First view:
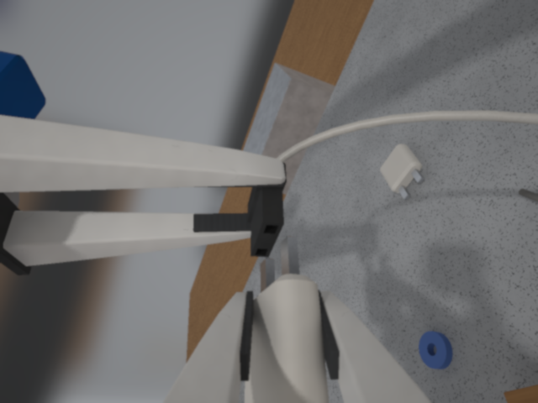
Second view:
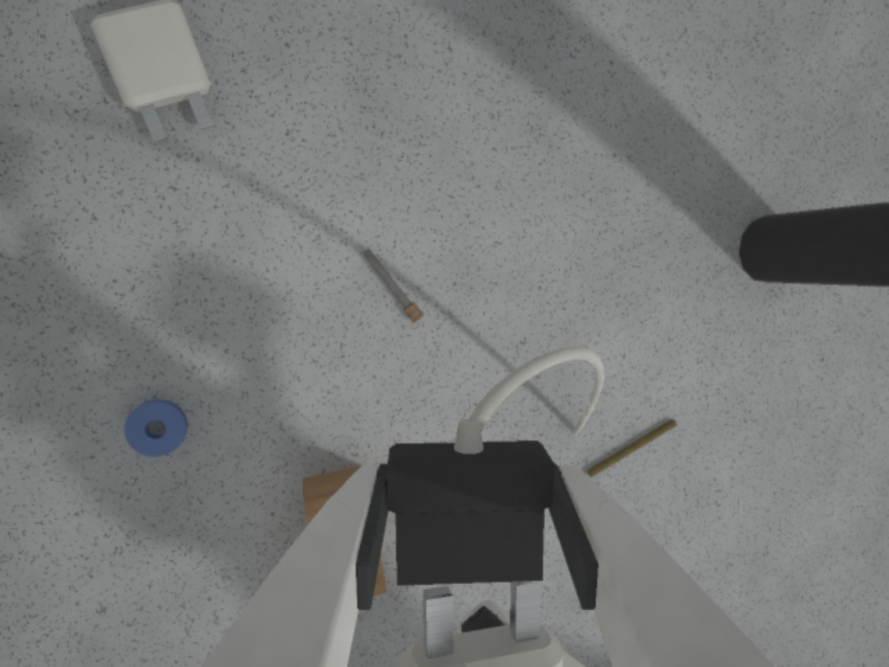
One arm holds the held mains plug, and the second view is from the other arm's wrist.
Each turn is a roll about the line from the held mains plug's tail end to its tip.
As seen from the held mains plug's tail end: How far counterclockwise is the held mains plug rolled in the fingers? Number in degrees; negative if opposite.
-21.9
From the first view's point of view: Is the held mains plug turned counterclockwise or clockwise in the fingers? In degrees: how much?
Clockwise, 21.9°
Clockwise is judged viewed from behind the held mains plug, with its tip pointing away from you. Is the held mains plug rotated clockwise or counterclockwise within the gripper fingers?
Clockwise
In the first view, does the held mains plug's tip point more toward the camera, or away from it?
Away
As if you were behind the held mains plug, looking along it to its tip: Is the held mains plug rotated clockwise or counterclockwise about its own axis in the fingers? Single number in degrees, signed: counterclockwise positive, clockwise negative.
-21.9
